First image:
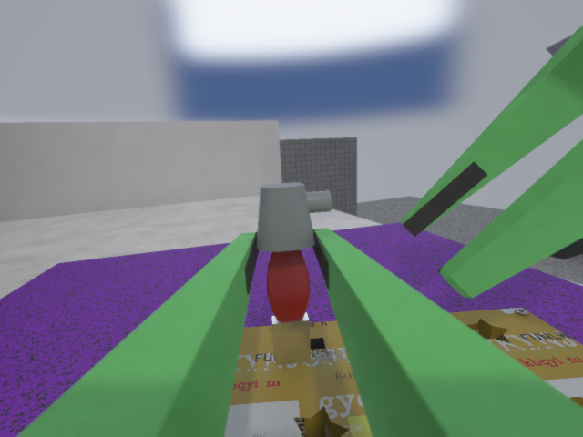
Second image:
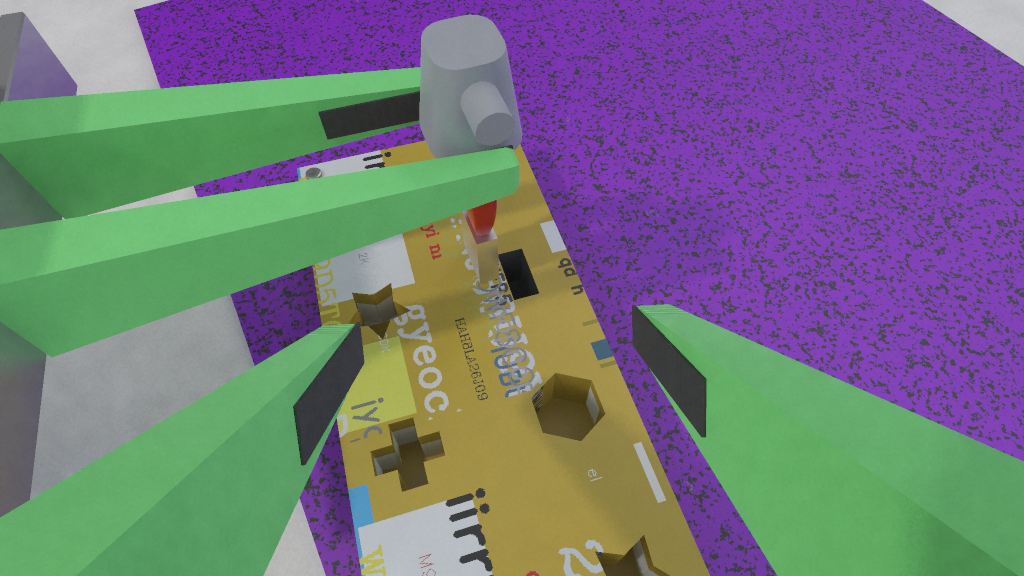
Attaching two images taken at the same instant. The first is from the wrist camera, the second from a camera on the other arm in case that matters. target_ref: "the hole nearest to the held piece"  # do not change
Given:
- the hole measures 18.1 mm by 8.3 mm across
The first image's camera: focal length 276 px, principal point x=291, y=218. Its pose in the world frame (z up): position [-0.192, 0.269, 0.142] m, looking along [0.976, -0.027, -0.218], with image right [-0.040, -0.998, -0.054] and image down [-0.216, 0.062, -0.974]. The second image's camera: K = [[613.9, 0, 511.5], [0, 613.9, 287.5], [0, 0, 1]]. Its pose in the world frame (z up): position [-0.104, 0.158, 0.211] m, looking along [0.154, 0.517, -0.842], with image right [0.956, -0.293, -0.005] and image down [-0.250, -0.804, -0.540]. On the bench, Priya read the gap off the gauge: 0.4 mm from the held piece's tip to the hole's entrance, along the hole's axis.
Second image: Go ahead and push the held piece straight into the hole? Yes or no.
No. Roll the held piece 3° clockwise, as seen from its top. Move the held piece 0.0115 m right and 0.0047 m closer to the camera. Then slide it straight in.
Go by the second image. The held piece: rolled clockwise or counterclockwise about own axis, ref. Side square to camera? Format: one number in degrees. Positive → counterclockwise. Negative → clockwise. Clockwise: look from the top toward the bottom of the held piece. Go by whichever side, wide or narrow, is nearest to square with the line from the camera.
+15
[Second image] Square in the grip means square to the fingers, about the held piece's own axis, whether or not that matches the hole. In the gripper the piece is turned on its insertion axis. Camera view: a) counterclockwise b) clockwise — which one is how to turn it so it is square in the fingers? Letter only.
b
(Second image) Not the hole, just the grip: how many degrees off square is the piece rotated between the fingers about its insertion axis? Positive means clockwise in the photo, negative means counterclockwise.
-3°
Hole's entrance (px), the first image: x=306, y=344
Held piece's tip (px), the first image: x=292, y=358
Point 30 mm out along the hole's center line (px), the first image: x=303, y=289
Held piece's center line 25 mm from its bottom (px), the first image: x=289, y=310
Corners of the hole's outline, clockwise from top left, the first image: x=288, y=340, x=323, y=337, x=325, y=348, x=288, y=351
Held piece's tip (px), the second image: x=481, y=262
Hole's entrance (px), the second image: x=518, y=273
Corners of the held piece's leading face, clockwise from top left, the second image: x=465, y=246, x=482, y=241, x=498, y=278, x=480, y=283
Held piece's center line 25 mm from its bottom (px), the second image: x=477, y=211
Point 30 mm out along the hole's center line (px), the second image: x=518, y=212
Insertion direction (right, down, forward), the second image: [0.00, 0.54, 0.84]
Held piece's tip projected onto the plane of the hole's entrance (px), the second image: x=481, y=262
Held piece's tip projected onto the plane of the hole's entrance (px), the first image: x=292, y=359
